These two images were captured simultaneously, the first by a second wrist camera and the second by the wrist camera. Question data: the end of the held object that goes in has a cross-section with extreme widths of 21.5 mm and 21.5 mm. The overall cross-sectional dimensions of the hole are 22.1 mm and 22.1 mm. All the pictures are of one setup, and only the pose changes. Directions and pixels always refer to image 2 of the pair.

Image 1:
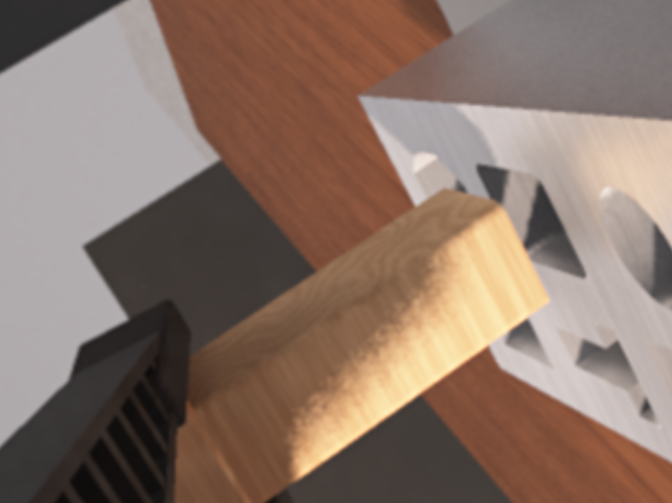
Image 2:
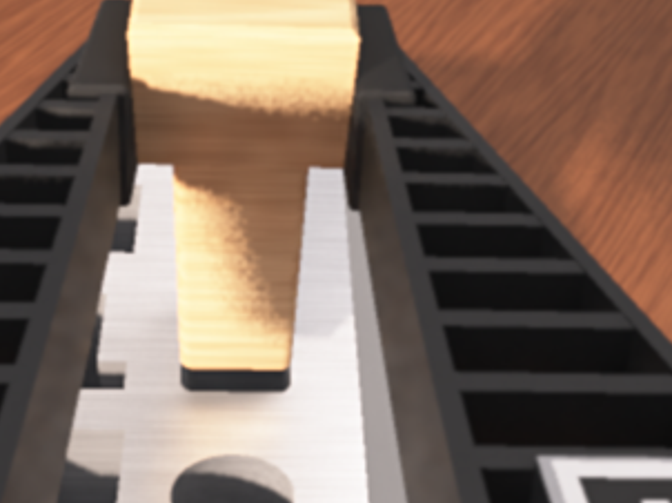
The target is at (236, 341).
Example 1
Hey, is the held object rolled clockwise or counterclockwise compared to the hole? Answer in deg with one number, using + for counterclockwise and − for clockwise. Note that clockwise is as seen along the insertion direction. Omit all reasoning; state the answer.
0

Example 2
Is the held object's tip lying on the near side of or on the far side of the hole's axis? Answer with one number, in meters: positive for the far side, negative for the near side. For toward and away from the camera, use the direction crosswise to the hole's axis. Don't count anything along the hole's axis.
0.000

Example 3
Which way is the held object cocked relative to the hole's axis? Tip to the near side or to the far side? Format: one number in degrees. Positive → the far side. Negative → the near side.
0

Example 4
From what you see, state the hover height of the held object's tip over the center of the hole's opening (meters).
0.008 m

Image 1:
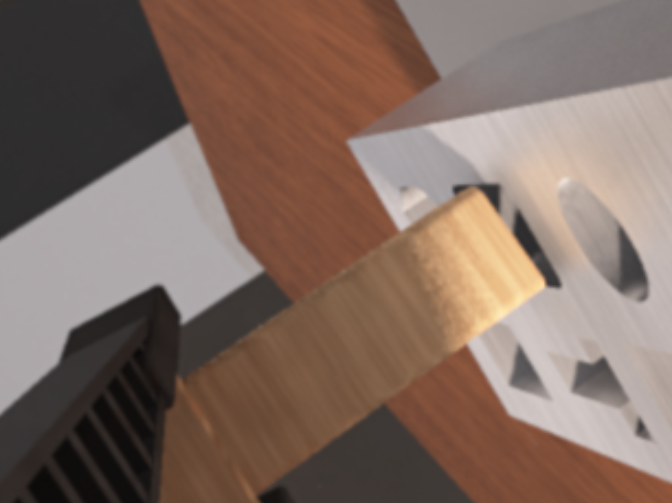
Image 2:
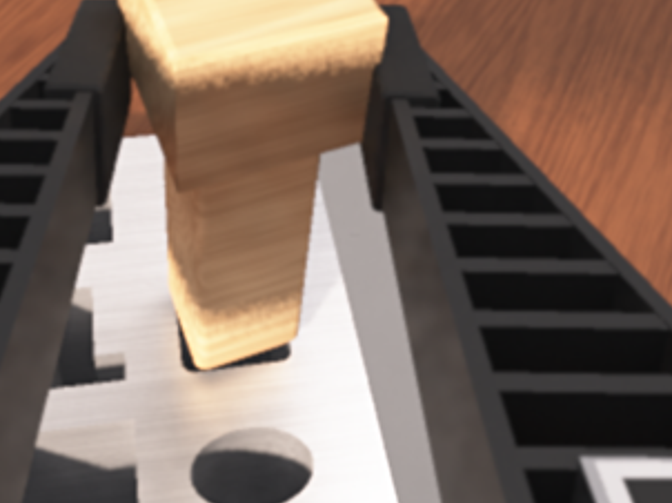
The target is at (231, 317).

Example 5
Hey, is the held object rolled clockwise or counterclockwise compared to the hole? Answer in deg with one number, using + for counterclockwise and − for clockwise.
12

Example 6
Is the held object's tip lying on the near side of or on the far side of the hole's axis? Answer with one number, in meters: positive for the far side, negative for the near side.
0.000

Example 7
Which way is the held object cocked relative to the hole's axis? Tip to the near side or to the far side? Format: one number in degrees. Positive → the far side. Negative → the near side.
1

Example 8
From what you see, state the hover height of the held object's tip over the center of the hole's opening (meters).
0.004 m

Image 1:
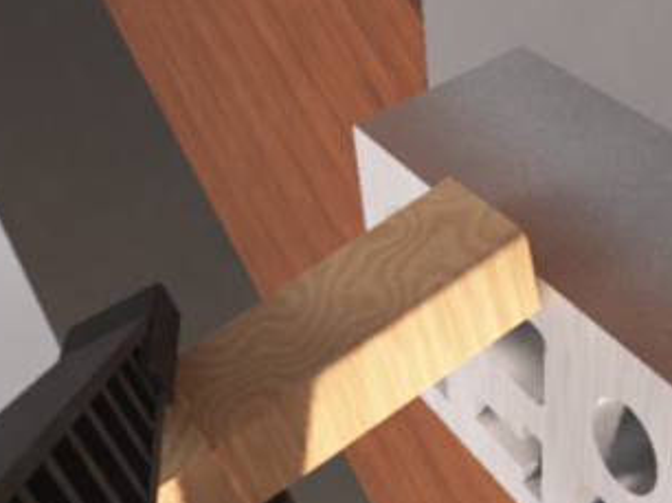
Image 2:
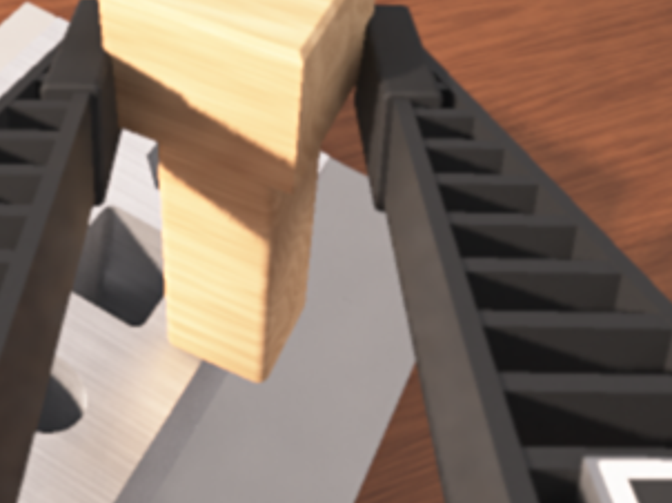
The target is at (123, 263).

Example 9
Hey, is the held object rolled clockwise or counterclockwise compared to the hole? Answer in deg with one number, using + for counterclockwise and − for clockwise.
2

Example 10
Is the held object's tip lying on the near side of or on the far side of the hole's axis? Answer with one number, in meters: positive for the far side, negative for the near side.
-0.008

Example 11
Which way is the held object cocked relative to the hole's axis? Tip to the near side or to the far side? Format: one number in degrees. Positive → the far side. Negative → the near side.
-2

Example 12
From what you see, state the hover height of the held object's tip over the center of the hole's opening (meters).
0.002 m
